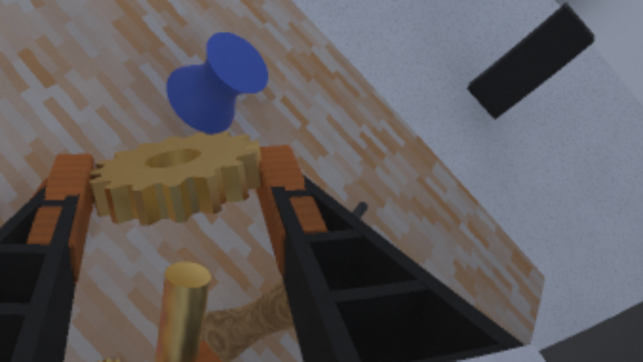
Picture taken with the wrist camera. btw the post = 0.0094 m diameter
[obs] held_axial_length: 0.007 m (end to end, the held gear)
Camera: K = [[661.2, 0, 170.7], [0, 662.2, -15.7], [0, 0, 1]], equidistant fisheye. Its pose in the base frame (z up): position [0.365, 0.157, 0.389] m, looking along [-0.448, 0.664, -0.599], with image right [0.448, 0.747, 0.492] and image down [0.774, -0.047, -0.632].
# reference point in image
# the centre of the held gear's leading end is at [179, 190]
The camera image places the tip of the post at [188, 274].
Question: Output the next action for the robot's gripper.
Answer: Tilt the held gear's back end 17° to the right and 8° nearer to the camera, pivoting on its leading end. Shift the held gear 3.9 mm to the right and 7.0 mm nearer to the camera. Then push it straight on.
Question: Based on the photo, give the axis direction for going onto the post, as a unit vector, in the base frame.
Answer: [0.64, 0.00, -0.77]
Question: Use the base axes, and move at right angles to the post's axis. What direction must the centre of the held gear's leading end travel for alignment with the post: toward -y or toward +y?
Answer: -y
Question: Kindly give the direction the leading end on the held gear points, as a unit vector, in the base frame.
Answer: [0.83, 0.11, -0.54]
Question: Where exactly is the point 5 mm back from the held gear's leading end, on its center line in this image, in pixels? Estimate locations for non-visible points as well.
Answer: [174, 168]
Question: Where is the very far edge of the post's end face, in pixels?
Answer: [189, 262]
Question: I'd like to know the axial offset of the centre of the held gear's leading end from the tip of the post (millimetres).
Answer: 15.8 mm
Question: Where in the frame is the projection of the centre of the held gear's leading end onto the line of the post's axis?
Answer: [196, 209]
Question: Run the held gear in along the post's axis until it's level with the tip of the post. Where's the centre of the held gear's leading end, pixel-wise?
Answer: [171, 254]
